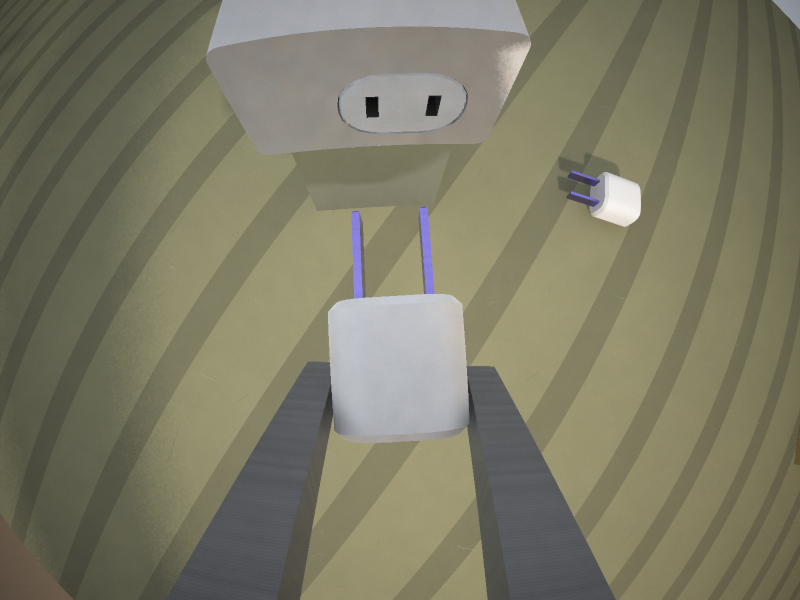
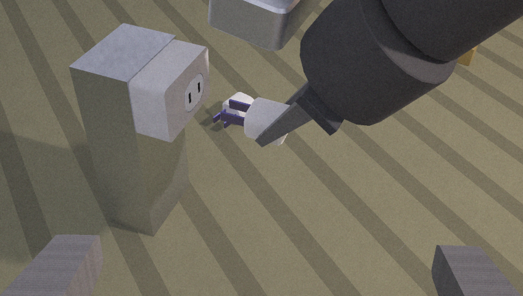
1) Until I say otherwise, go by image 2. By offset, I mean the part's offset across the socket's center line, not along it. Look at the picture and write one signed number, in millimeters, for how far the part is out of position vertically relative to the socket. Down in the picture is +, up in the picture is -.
+5.3 mm

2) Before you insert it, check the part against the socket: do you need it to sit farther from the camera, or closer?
Farther

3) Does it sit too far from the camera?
No.

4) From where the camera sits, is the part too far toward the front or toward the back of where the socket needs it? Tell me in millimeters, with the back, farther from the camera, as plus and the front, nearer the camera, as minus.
-0.8 mm

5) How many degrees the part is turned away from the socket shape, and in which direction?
3° counterclockwise

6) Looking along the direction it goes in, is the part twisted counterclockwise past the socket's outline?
Yes.
